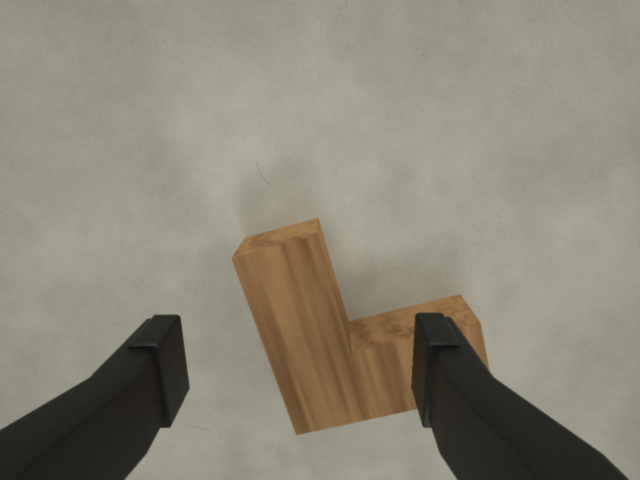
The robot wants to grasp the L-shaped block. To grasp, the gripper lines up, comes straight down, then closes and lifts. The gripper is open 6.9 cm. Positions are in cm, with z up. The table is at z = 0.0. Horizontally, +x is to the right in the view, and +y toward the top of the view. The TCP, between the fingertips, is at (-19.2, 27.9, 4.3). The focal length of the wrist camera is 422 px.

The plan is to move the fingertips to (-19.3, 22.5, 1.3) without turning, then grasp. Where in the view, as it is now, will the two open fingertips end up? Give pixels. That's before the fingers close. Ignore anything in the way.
(218, 427) and (385, 427)

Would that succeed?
No.

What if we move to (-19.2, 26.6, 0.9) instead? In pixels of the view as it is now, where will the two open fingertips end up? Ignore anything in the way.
(217, 333) and (393, 332)

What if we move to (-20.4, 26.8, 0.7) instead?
(186, 325) and (360, 323)

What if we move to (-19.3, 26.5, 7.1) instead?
(151, 463) and (424, 463)

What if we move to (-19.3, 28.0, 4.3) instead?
(181, 351) and (408, 350)

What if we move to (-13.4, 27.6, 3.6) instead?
(371, 350) and (588, 349)

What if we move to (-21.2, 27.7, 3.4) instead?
(134, 343) and (343, 342)

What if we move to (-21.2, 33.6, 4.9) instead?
(77, 170) and (348, 166)
